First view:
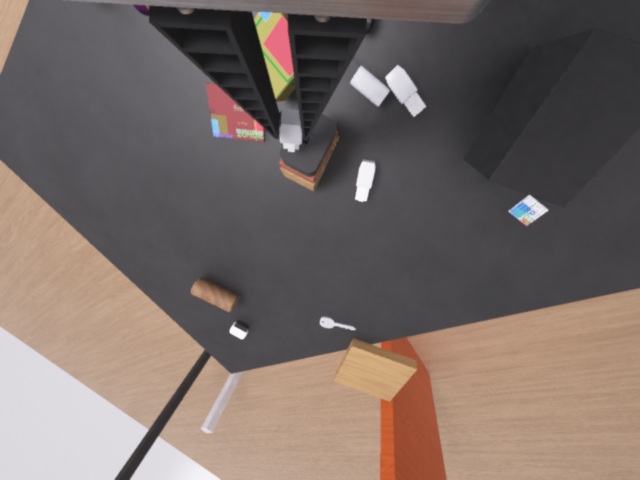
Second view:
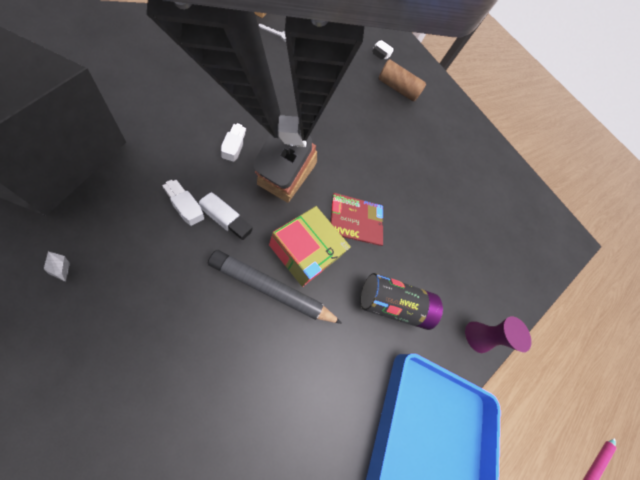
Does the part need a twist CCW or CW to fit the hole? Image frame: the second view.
It needs a 25.3° twist CW.

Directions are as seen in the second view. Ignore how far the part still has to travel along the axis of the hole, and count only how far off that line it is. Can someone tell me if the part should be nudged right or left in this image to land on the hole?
It should be nudged left.

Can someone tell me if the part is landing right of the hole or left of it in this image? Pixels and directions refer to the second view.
It's landing right of it.

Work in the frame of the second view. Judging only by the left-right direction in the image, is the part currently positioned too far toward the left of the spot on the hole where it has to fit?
No

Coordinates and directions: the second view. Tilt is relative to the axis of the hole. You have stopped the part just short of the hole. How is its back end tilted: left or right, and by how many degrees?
Left, 6.3°

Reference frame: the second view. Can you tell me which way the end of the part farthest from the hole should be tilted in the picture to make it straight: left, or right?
Right

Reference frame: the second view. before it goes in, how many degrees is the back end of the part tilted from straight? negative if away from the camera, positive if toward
+3.2°

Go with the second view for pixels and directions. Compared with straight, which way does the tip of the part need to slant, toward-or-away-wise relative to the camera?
Toward the camera

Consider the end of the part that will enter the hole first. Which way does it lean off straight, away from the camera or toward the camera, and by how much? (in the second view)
Away from the camera, 3.2°

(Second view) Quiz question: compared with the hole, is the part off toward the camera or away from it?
Away from it
